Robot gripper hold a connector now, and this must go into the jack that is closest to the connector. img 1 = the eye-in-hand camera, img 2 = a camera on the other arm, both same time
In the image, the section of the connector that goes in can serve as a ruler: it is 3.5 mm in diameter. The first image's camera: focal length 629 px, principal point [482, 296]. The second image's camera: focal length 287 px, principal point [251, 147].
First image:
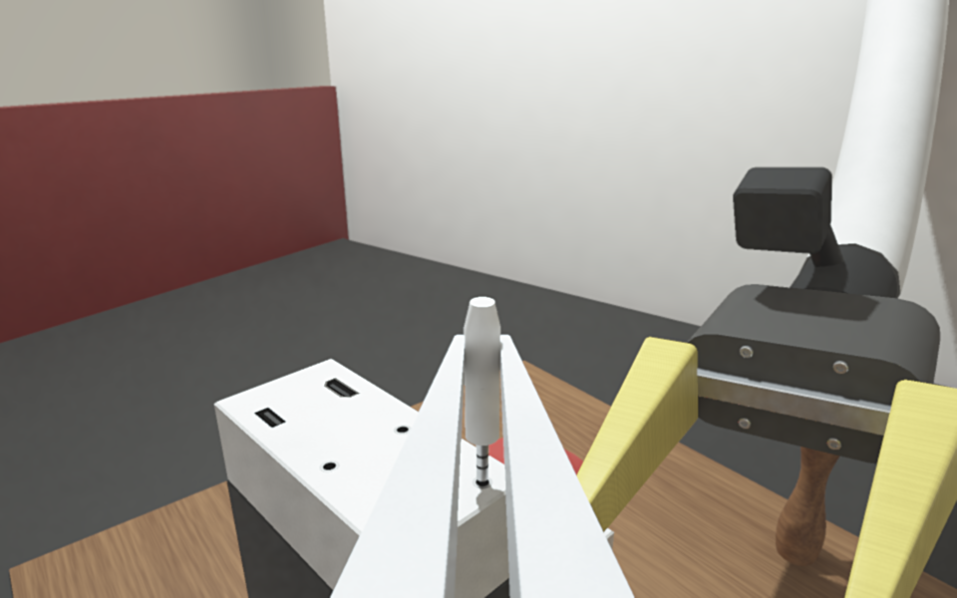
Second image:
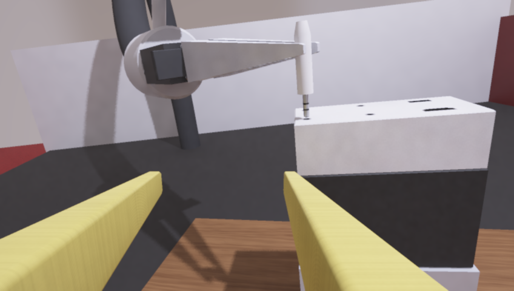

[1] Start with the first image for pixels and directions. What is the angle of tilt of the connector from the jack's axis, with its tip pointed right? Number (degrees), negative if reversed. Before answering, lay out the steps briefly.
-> Tip at [482, 478]
50 mm back along its center line: [482, 312]
If it were straight, that would be at [482, 312]
The difference has a component of 0.2 px right
At about 4.06 px/mm, that's 0.2 / 4.06 = 0.0 mm
Its rear end leans asin(0.0 / 50) = 0° that way
Final answer: 0
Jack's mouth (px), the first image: [482, 482]
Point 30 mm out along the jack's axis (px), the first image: [482, 387]
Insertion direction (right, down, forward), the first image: [0.00, 0.93, 0.37]
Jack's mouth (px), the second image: [306, 119]
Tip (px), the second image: [306, 117]
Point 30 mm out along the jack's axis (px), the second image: [303, 67]
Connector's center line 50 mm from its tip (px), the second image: [301, 26]
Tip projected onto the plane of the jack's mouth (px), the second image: [306, 119]
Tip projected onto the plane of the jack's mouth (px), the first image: [482, 482]
